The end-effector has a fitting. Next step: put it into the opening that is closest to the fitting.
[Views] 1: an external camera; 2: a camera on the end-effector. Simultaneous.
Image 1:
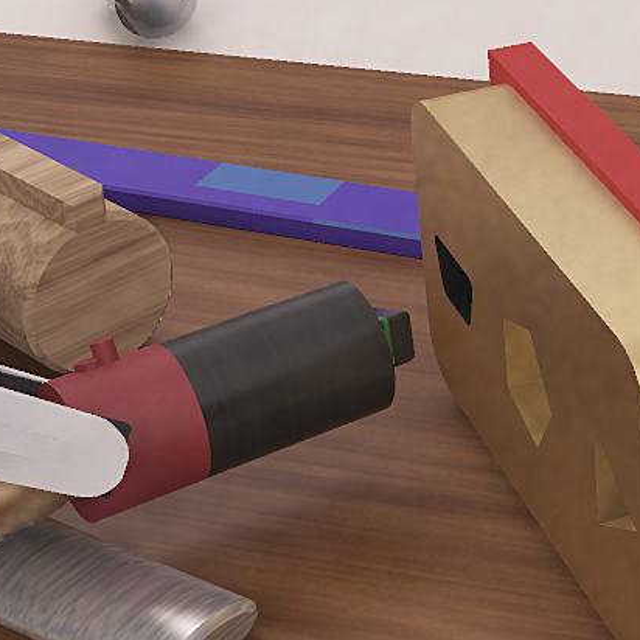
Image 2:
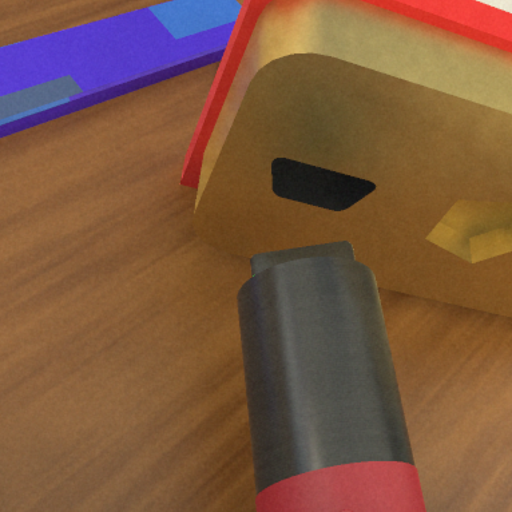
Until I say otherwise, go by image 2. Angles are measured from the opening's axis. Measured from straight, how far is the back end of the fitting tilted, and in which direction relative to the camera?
3.6°, away from the camera
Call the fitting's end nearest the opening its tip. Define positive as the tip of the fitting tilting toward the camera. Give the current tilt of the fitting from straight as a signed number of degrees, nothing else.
3.6
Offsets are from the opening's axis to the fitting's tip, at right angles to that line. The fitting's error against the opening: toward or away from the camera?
Away
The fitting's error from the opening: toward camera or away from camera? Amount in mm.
Away from camera, 5.7 mm.
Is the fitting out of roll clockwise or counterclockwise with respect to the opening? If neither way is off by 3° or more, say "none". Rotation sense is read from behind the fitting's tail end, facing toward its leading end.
counterclockwise
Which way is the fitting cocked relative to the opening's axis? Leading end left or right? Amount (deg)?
left, 10.6°
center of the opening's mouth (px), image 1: [454, 283]
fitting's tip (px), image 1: [394, 333]
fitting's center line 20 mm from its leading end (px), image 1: [273, 377]
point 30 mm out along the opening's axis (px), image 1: [260, 330]
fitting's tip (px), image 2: [302, 259]
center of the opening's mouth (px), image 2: [317, 187]
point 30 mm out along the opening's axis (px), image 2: [309, 358]
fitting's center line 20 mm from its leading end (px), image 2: [320, 379]
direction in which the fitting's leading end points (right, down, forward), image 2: [-0.18, -0.81, 0.55]
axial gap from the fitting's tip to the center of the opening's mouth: 10.1 mm
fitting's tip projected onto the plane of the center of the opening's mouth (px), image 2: [305, 208]
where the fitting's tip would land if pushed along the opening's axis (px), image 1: [457, 317]
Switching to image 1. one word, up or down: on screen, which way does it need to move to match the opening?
up
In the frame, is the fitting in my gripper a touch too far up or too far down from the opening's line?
down
